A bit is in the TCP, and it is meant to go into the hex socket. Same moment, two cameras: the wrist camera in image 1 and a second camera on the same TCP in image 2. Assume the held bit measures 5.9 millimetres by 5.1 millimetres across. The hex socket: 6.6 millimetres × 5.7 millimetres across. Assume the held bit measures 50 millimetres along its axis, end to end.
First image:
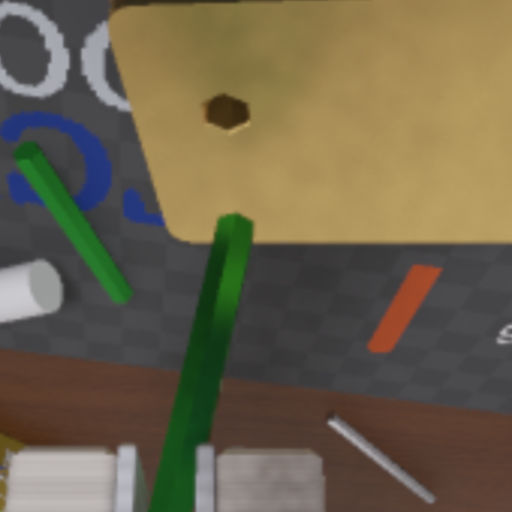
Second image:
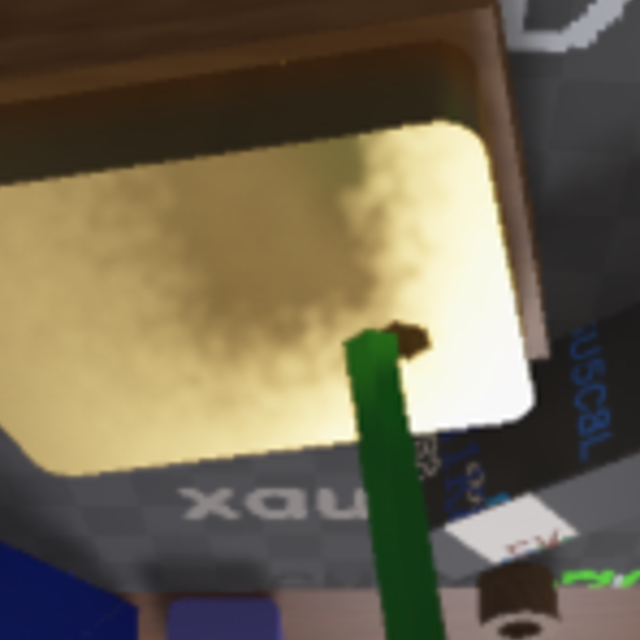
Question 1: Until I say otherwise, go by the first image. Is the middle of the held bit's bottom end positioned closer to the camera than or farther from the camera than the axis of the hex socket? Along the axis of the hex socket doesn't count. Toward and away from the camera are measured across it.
farther

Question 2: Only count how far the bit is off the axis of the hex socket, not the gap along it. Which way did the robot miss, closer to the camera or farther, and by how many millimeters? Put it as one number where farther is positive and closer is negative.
+10.8 mm

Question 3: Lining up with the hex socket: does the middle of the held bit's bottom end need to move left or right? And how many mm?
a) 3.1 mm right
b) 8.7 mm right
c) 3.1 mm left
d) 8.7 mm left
c

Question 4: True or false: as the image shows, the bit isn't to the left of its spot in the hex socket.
True

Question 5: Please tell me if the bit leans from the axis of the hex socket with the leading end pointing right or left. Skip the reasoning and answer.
right

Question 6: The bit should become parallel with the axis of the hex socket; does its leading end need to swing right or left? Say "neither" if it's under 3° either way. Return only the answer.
left

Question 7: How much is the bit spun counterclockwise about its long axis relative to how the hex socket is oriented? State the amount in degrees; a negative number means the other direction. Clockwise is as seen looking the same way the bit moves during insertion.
-7
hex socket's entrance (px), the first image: [225, 114]
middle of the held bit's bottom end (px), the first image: [237, 223]
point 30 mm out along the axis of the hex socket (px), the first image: [203, 311]
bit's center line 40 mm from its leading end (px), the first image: [175, 493]
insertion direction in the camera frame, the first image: [0.08, -0.92, 0.39]
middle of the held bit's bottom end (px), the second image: [370, 345]
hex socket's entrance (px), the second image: [402, 342]
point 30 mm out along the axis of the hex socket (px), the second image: [412, 592]
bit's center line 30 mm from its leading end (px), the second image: [414, 625]
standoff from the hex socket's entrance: 8.9 mm
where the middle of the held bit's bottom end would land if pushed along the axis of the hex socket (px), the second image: [368, 271]
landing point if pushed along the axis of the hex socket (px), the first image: [242, 172]

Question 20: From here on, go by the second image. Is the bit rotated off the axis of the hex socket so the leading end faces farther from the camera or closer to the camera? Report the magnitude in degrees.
farther, 1°

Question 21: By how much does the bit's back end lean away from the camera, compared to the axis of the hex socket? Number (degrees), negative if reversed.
-1
